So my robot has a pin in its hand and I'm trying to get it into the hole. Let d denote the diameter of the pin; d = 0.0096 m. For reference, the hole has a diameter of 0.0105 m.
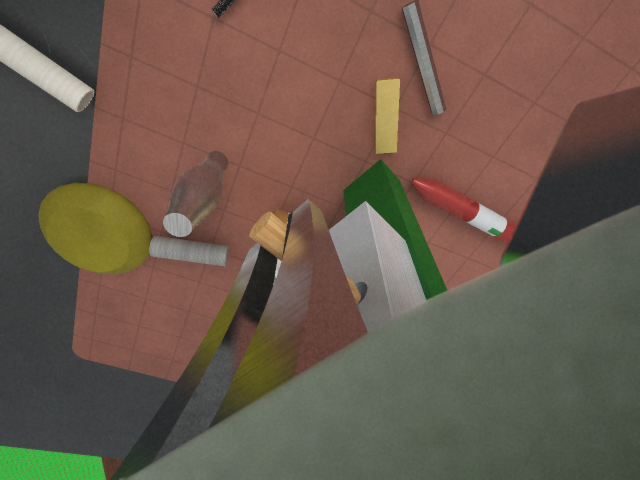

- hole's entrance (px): (355, 294)
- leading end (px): (353, 299)
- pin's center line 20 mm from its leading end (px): (313, 267)
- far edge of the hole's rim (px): (349, 289)
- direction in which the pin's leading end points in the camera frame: [0.69, 0.60, 0.41]
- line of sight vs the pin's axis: 55.7°

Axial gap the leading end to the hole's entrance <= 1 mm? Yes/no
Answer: yes
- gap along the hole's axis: 0.1 mm
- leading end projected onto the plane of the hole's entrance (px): (354, 300)
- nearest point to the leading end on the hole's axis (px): (355, 294)

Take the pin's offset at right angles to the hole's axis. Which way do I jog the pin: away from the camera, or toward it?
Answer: away

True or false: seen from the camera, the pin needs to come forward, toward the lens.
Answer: False

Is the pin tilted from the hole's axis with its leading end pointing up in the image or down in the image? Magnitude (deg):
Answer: 0.0°

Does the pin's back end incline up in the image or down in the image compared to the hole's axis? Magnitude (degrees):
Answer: 0.0°
